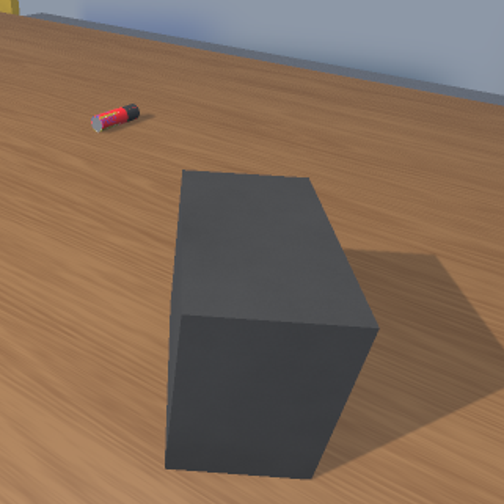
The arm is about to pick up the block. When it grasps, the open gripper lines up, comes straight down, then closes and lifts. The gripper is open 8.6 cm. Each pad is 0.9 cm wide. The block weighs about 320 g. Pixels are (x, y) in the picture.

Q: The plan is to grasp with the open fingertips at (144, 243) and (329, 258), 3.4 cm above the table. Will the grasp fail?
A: No.
